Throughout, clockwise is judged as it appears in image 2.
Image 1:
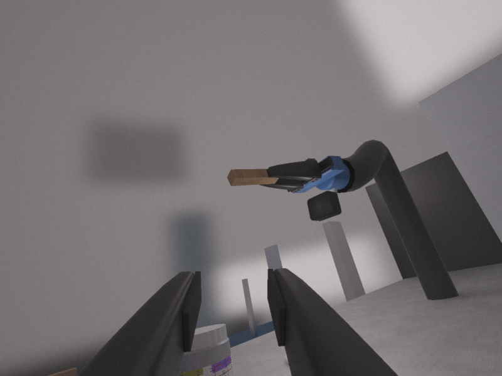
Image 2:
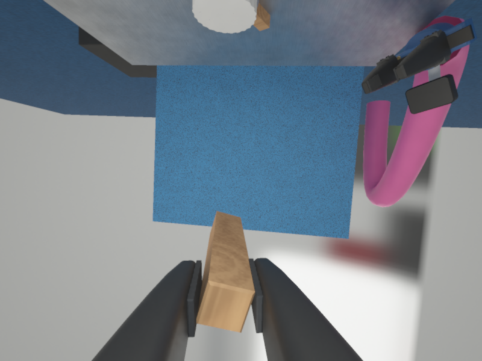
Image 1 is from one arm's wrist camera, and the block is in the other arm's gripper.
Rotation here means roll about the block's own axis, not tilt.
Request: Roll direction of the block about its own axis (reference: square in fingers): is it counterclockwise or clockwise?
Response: clockwise
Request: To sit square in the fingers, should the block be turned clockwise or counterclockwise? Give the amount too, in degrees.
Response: counterclockwise, 16.8 degrees
